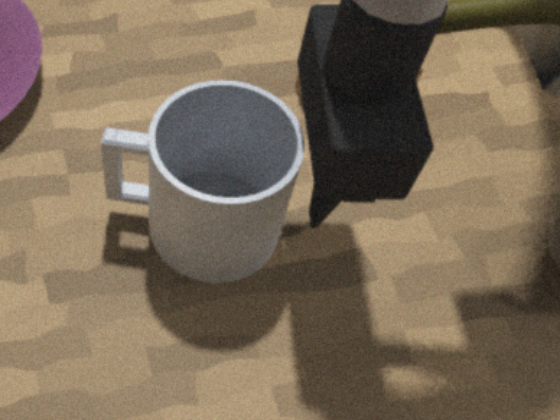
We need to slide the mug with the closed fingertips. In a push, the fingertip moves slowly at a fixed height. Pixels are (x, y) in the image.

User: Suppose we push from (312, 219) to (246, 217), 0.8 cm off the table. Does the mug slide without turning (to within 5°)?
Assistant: Yes.
